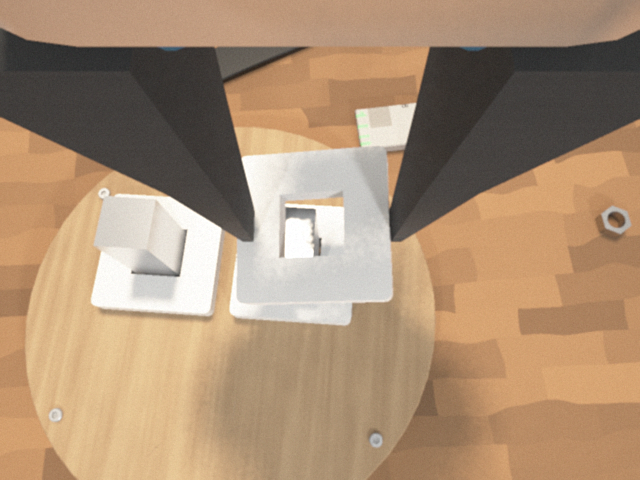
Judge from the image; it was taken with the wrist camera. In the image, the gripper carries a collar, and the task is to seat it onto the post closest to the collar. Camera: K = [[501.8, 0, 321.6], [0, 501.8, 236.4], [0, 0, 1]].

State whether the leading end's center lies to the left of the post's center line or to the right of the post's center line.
right

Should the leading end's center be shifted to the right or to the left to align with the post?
left

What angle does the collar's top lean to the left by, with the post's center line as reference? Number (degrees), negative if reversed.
10

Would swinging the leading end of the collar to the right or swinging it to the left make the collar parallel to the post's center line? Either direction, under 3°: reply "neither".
left

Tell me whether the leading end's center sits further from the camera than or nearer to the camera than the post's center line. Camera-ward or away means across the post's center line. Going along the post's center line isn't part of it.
nearer

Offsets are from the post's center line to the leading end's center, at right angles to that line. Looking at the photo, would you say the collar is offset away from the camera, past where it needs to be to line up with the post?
No

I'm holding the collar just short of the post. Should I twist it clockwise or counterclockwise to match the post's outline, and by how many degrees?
Clockwise, 4 degrees.

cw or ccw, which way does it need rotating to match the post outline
cw

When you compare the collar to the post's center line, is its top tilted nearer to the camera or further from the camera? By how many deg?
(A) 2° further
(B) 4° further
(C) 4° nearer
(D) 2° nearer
C

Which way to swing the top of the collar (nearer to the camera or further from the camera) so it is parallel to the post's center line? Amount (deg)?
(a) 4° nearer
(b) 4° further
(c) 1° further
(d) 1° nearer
b
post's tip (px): (287, 232)
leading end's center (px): (315, 229)
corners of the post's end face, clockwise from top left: (263, 205), (316, 208), (312, 259), (257, 256)
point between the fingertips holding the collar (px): (322, 227)
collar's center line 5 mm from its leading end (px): (313, 226)
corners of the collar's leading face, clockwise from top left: (246, 164), (387, 153), (393, 301), (243, 305)
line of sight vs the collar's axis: 17°
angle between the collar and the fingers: 13°
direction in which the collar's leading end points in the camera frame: [0.18, 0.20, 0.96]
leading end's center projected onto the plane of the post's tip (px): (316, 235)
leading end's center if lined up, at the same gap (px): (285, 226)
